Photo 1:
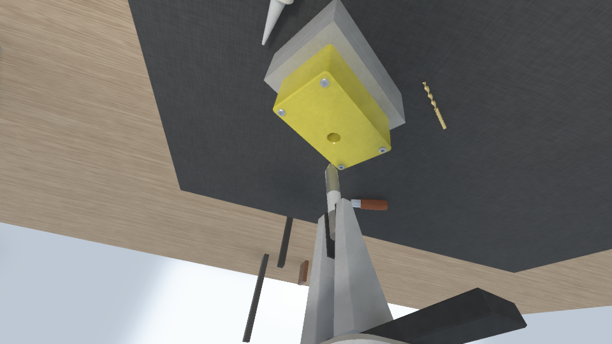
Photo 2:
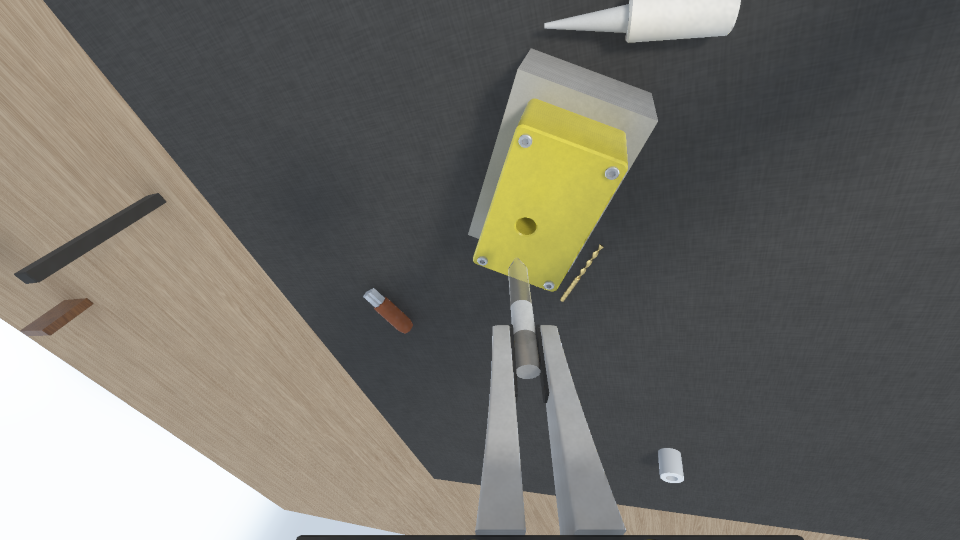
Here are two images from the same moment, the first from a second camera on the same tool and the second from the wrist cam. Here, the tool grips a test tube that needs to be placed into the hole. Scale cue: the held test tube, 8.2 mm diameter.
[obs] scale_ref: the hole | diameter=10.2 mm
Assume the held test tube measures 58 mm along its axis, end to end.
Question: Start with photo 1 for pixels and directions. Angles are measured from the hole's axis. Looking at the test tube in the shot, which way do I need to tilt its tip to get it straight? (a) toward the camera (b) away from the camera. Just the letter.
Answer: a
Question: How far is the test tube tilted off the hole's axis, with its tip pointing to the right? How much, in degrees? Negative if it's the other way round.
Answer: -8
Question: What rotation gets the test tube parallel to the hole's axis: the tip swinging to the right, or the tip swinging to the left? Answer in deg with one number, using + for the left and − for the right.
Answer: -8
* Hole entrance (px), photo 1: (333,138)
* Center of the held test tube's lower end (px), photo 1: (330,164)
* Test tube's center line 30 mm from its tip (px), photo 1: (333,196)
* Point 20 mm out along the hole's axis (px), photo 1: (331,158)
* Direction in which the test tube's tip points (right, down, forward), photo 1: [0.00, -0.67, 0.74]
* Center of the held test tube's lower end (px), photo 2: (516,259)
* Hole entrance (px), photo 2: (525,227)
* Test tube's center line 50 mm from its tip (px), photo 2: (525,351)
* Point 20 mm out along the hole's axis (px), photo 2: (518,252)
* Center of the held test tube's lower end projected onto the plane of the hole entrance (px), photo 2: (525,226)
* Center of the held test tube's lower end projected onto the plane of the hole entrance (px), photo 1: (333,138)
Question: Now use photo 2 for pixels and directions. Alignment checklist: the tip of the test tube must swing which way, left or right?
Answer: right
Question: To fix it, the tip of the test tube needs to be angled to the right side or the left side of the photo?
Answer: It needs to be angled to the right side.
